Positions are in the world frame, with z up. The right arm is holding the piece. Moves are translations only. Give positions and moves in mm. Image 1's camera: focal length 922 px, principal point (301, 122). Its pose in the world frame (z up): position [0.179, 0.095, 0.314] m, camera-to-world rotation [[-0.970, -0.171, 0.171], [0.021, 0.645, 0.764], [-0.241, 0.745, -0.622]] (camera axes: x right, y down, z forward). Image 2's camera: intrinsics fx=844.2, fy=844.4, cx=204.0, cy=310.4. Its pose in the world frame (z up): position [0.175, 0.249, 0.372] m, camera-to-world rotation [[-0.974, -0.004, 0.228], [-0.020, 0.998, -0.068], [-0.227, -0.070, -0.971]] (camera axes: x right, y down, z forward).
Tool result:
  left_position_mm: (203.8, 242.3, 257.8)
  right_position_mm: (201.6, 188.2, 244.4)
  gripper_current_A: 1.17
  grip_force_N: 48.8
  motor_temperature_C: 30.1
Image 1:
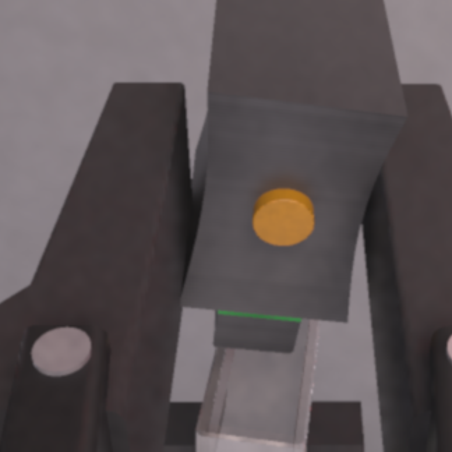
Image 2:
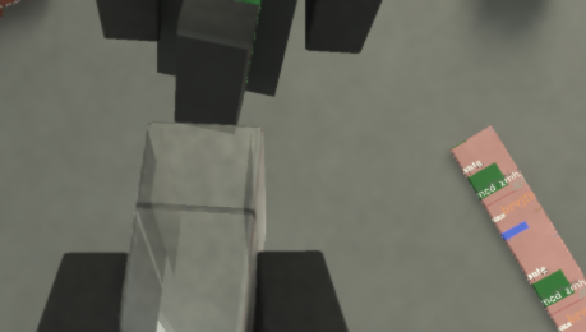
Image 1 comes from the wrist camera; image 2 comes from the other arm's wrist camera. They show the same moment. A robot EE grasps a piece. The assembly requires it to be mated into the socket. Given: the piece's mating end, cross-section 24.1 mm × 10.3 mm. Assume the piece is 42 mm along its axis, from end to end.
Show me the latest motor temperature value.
30.1 C

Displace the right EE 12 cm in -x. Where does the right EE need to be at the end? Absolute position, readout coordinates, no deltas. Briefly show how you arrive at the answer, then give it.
Now at (201.6, 188.2, 244.4)
Move by (-120.0, 0.0, 0.0)
x: 201.6 - 120.0 = 81.6
y: 188.2 + 0.0 = 188.2
z: 244.4 + 0.0 = 244.4
Answer: (81.6, 188.2, 244.4)
